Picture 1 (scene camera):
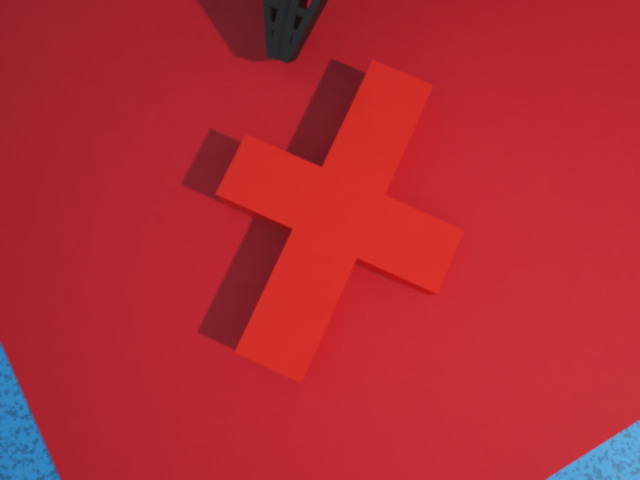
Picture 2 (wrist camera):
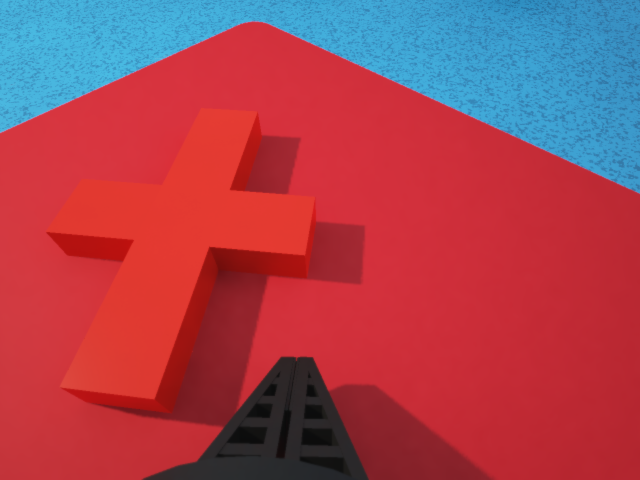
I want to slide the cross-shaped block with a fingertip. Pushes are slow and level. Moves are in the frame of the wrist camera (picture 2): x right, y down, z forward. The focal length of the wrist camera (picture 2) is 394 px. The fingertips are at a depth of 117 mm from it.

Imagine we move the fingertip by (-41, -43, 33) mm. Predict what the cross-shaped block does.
It slides along with almost no turn.

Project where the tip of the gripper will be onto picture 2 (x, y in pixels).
(195, 236)

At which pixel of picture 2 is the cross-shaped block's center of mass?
(189, 226)
